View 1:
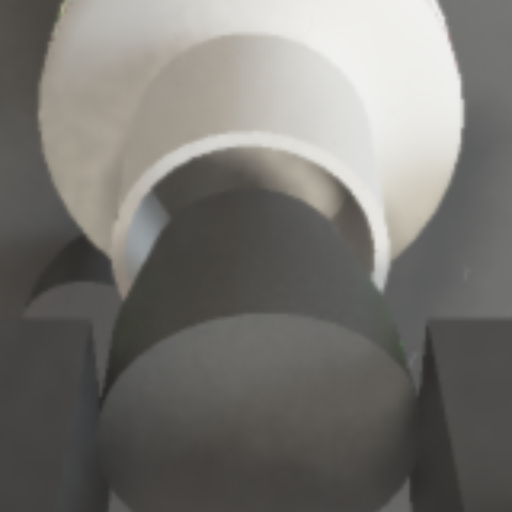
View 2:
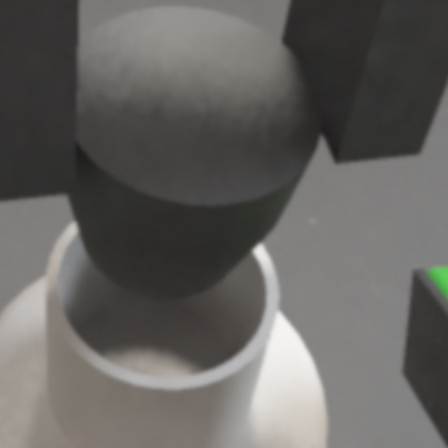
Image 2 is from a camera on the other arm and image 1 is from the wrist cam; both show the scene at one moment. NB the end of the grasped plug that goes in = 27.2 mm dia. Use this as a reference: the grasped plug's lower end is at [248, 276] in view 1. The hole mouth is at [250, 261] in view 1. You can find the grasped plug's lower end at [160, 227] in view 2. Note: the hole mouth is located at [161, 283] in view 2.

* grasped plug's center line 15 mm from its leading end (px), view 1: [255, 370]
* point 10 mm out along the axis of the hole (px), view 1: [250, 312]
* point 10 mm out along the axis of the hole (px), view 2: [168, 237]
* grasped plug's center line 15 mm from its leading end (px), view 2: [177, 154]
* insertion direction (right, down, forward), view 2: [0.00, 0.69, 0.72]
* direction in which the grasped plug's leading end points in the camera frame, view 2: [-0.06, 0.66, 0.75]
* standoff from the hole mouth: 8.1 mm
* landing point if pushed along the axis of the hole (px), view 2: [155, 263]
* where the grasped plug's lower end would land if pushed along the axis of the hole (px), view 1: [248, 236]

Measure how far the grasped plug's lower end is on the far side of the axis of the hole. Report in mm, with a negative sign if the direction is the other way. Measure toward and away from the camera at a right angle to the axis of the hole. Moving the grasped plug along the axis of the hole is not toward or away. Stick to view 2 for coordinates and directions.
2.9

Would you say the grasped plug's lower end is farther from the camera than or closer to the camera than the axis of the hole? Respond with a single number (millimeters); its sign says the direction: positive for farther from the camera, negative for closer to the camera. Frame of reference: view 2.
2.9

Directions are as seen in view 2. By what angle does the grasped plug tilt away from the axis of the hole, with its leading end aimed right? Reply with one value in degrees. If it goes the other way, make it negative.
-4

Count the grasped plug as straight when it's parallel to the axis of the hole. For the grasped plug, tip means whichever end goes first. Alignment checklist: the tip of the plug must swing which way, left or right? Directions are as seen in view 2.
right

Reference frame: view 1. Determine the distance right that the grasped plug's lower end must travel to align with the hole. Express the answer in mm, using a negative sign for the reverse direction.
0.2

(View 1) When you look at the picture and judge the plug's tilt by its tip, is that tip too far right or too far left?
The tip is too far left.

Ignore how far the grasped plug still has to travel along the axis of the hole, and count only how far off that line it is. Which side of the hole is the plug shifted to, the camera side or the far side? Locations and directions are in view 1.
The camera side, 3.1 mm.

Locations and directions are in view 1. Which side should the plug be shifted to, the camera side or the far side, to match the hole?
The far side, 3.1 mm.
